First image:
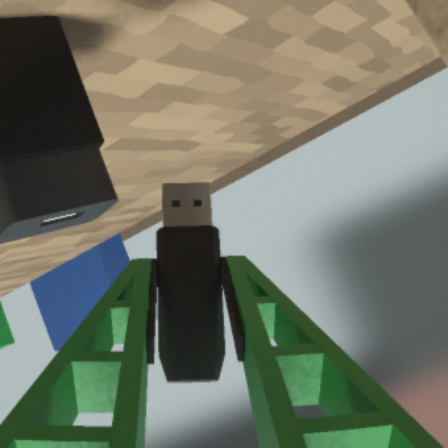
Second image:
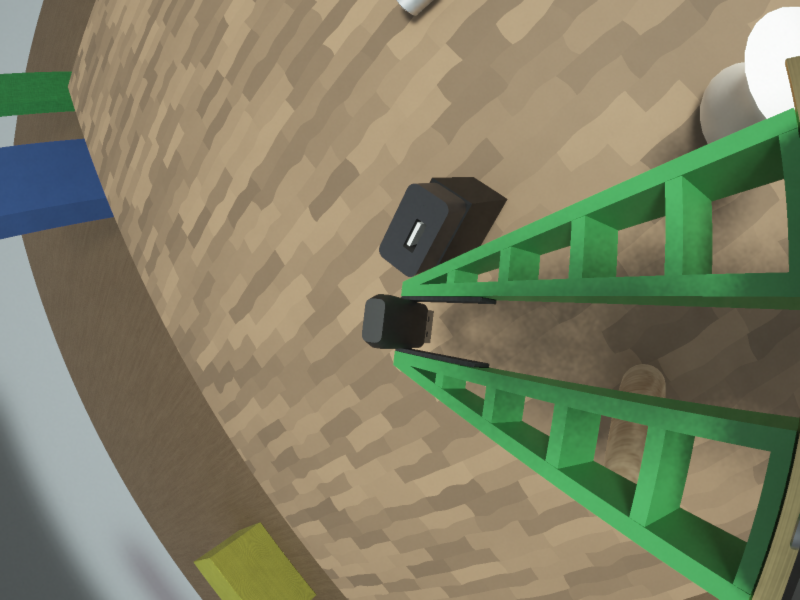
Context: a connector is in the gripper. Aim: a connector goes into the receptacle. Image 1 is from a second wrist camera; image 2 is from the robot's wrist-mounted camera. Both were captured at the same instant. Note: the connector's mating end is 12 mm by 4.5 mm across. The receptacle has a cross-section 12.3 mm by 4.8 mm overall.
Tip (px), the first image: (185, 185)
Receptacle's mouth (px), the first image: (62, 218)
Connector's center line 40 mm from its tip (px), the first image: (191, 346)
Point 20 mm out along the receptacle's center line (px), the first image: (88, 291)
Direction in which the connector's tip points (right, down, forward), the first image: [-0.03, -0.92, 0.39]
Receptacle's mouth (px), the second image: (414, 235)
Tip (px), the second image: (426, 326)
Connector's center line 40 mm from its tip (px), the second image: (384, 321)
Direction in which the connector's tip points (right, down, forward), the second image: [0.35, 0.08, 0.93]
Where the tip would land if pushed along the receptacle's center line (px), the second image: (432, 322)
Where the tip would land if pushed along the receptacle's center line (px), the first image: (179, 168)
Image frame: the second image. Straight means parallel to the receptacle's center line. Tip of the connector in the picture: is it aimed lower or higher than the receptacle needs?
lower
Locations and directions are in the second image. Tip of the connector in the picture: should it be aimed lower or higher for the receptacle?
higher
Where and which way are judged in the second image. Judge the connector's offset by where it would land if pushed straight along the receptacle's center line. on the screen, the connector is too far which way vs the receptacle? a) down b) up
a
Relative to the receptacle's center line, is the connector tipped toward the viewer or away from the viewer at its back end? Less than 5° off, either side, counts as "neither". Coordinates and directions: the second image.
Toward
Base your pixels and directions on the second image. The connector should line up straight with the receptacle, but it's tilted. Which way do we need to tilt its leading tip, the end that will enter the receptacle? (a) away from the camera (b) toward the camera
b
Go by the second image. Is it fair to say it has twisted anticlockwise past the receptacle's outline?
Yes
